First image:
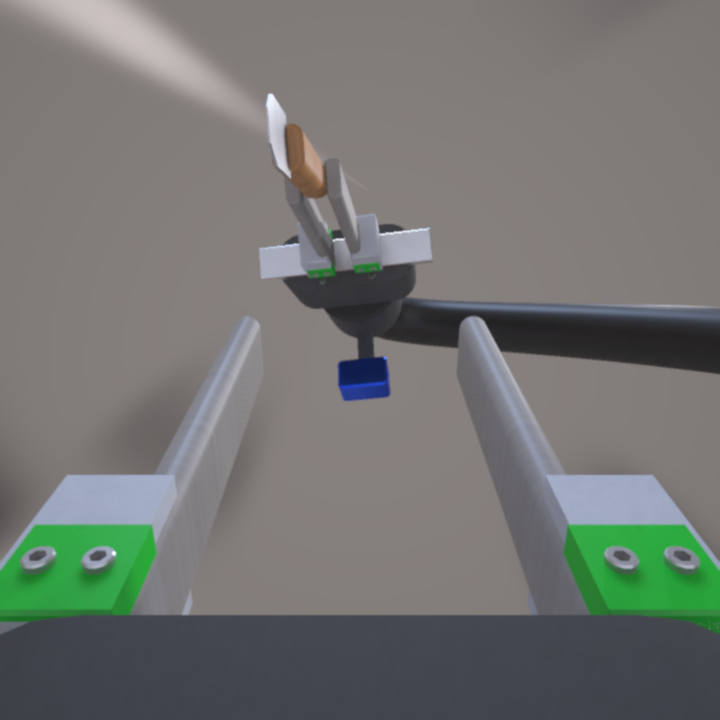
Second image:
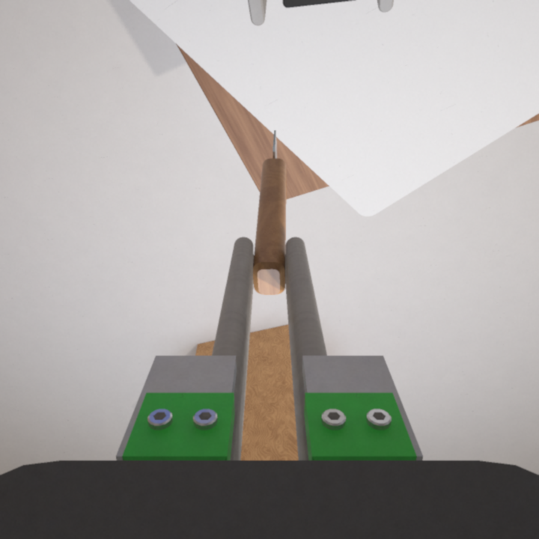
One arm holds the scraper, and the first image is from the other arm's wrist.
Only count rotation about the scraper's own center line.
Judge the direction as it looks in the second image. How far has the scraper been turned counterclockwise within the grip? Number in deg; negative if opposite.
2

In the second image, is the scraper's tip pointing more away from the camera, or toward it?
Away

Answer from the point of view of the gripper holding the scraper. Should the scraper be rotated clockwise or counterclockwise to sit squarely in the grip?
Clockwise

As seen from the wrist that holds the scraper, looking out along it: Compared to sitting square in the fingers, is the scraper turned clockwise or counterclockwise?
Counterclockwise
